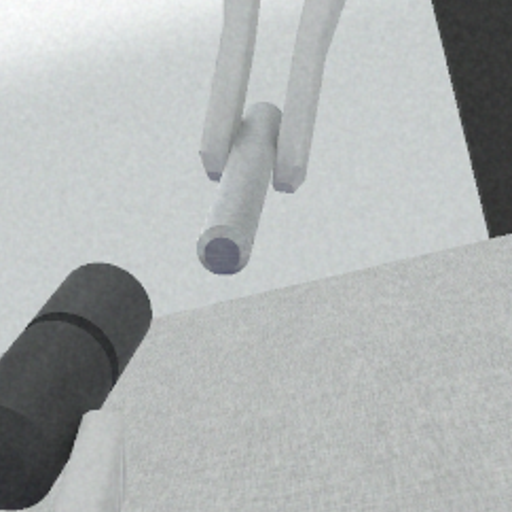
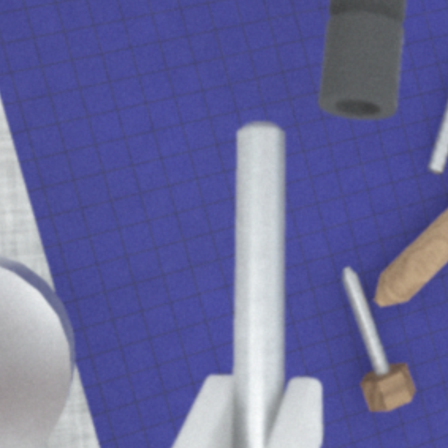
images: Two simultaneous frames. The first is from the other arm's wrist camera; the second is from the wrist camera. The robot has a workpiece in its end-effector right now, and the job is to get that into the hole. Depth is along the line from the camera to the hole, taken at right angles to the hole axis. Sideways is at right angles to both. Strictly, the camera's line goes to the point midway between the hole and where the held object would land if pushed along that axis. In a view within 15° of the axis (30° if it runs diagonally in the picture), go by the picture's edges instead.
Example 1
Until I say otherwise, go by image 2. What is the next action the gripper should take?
Tilt the workpiece's back end 6° left, pivoting on its leading end. Move the workpiece 10.9 mm right and 3.6 mm farther from the camera. Then push it straight in.
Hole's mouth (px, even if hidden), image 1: (105, 307)
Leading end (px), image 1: (222, 254)
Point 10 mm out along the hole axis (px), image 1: (135, 264)
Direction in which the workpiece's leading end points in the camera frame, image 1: [-0.14, 0.31, -0.94]
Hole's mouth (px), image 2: (357, 107)
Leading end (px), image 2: (261, 125)
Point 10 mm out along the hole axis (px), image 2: (349, 187)
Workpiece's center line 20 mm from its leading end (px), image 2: (259, 299)
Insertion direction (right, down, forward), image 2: [0.08, -0.97, 0.24]
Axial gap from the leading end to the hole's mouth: 4.8 mm
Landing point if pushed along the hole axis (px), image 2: (266, 87)
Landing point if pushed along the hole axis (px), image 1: (210, 275)
